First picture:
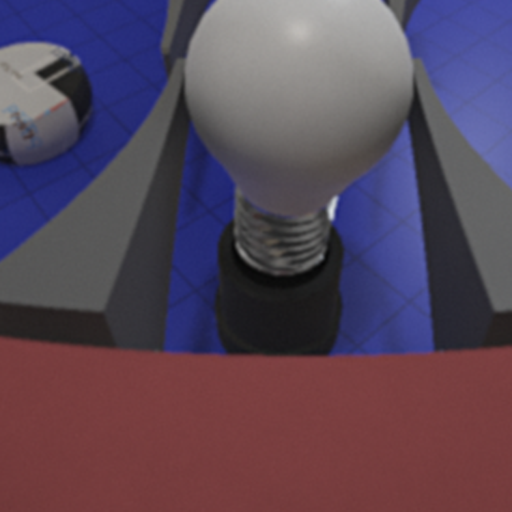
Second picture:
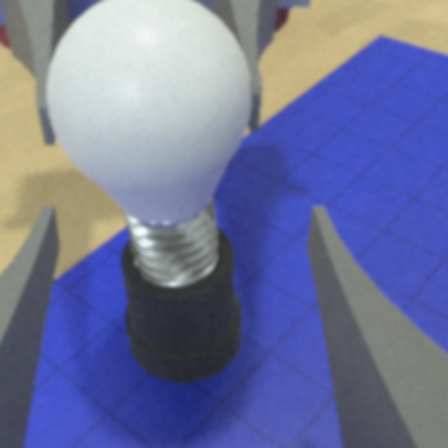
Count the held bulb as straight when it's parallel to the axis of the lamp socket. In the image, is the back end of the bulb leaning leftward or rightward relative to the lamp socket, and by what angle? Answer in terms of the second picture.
Leftward, 3°

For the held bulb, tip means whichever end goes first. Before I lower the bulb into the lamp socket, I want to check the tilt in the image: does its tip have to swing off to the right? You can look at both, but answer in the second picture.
No

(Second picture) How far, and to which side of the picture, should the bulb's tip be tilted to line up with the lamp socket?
3° to the left

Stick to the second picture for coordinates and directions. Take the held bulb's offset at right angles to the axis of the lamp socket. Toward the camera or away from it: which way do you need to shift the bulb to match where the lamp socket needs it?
Away

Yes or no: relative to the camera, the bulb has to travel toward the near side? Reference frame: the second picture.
No

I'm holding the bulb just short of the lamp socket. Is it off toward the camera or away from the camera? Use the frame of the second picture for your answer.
It's off toward the camera.
